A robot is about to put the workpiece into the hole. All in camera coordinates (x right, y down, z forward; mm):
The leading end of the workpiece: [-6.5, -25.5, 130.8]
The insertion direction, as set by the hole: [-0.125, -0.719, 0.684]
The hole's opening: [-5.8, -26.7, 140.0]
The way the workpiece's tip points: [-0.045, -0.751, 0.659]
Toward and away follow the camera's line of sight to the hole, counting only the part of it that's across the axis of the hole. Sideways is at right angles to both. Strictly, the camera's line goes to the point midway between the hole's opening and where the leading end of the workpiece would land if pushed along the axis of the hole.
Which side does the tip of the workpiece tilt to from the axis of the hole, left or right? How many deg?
right, 4.8 deg

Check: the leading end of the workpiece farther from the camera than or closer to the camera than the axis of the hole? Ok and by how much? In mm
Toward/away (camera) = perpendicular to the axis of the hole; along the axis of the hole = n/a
closer, 5.9 mm

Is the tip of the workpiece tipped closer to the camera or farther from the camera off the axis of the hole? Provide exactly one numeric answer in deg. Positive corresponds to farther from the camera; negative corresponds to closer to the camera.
-1.8

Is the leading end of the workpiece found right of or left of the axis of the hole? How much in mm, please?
left, 1.0 mm
